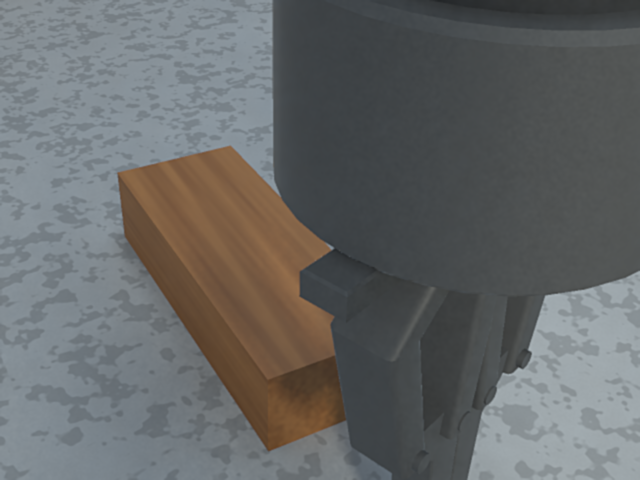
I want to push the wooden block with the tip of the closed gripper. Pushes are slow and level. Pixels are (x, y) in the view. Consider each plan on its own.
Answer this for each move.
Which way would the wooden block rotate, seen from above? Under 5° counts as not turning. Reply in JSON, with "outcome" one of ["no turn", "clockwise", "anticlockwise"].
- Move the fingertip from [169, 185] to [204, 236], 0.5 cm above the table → {"outcome": "no turn"}
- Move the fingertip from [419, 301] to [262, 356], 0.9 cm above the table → {"outcome": "clockwise"}
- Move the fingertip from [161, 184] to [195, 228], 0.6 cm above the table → {"outcome": "no turn"}
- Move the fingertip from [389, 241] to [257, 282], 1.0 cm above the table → {"outcome": "no turn"}
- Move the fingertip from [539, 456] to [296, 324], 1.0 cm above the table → {"outcome": "no turn"}
